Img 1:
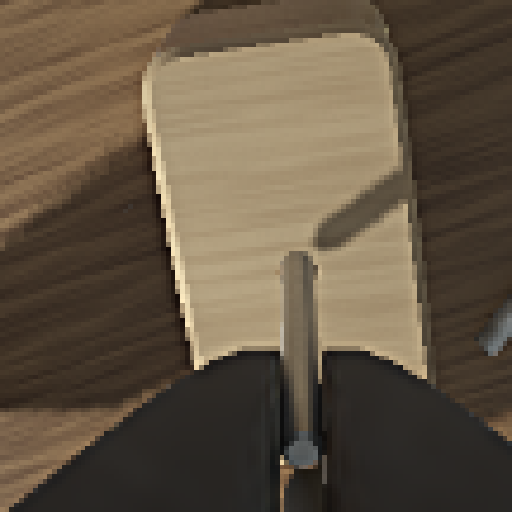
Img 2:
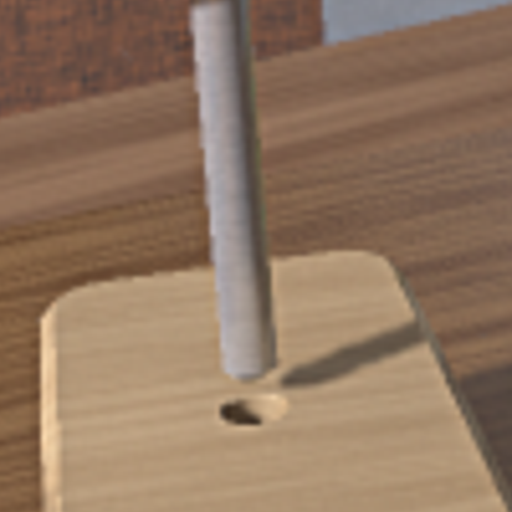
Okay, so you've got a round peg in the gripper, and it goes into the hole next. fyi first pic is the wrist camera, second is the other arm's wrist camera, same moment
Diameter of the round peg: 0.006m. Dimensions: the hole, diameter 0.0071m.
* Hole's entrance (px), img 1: [298, 272]
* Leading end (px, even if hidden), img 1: [298, 264]
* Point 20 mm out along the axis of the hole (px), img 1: [299, 315]
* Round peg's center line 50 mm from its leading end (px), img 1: [301, 395]
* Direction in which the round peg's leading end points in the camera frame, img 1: [-0.01, -0.46, 0.89]
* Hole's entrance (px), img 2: [254, 409]
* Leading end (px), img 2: [251, 372]
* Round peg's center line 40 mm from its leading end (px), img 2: [221, 22]
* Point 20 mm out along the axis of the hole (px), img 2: [238, 235]
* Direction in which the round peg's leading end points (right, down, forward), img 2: [0.06, 0.97, 0.23]
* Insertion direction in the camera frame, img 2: [0.07, 0.98, 0.20]
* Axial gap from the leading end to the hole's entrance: 3.0 mm
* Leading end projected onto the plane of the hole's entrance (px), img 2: [253, 398]
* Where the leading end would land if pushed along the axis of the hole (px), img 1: [297, 258]
